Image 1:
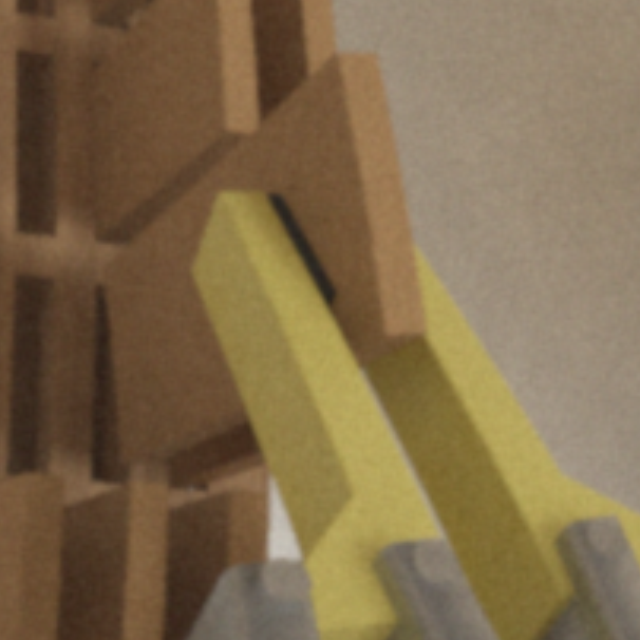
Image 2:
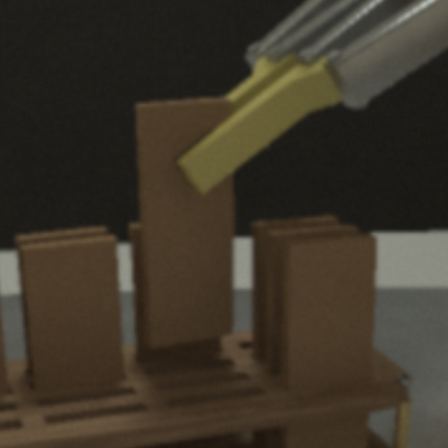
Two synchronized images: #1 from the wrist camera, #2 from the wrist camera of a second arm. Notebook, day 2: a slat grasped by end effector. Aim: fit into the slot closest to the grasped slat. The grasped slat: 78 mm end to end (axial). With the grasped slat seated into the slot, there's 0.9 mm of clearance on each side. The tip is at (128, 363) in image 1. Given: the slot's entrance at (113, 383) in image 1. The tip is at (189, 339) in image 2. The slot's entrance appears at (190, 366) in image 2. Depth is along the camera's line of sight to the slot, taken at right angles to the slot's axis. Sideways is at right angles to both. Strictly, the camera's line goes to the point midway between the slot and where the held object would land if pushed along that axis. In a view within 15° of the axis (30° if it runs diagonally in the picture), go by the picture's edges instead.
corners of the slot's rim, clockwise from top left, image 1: (94, 282), (134, 287), (130, 485), (89, 482)
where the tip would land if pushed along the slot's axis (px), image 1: (103, 378)

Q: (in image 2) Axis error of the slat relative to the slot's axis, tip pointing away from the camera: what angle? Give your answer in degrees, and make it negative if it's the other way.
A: +2
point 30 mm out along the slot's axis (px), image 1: (194, 337)
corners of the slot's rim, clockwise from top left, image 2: (142, 369), (231, 357), (237, 364), (147, 376)
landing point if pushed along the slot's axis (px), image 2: (190, 368)

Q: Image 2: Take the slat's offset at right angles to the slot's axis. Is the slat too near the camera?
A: Yes

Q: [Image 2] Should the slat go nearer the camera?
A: No

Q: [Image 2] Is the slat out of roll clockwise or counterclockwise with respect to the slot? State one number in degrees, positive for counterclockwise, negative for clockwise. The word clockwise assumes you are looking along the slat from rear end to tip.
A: +7

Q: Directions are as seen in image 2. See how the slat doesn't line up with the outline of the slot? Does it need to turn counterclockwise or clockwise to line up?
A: clockwise
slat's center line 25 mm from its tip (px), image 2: (188, 266)
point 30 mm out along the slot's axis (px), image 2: (187, 281)
